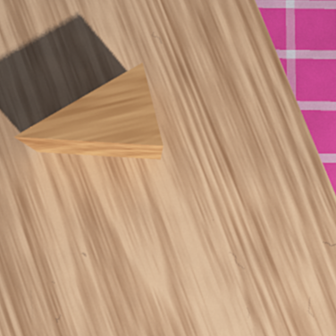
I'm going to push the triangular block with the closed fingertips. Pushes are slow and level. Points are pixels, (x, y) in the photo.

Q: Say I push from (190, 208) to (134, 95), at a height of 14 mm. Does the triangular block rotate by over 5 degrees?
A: Yes.
